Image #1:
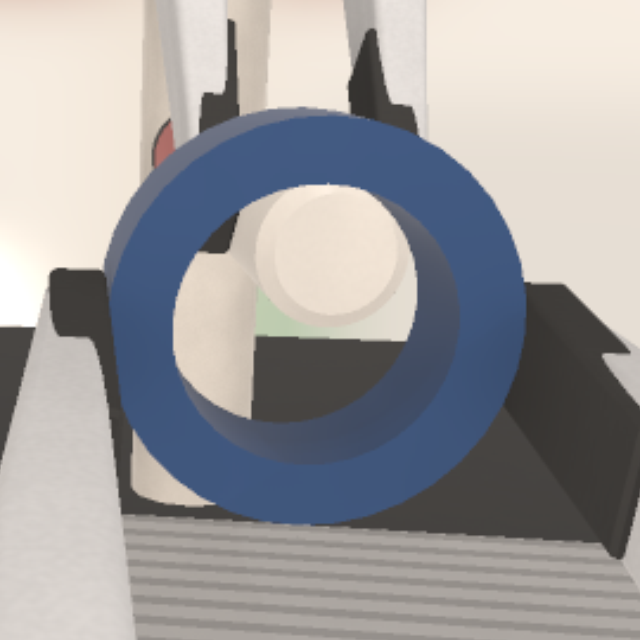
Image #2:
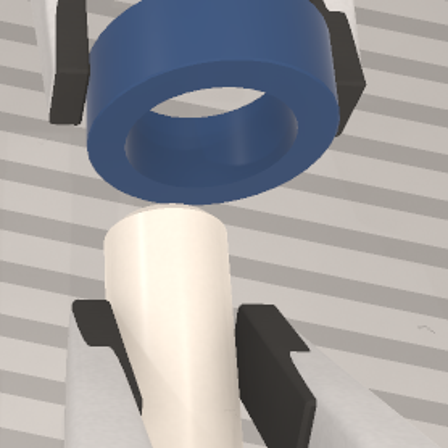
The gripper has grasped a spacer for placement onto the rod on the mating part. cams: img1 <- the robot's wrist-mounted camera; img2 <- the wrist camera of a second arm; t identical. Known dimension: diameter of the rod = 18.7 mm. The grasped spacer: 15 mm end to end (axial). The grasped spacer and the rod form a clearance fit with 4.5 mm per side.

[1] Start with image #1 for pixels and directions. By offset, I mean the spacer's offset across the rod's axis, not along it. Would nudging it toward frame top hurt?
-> No
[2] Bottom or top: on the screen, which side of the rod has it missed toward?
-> bottom
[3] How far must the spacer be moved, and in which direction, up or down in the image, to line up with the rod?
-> 2 mm up
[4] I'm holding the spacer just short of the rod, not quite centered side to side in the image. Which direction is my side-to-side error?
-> Leftward.
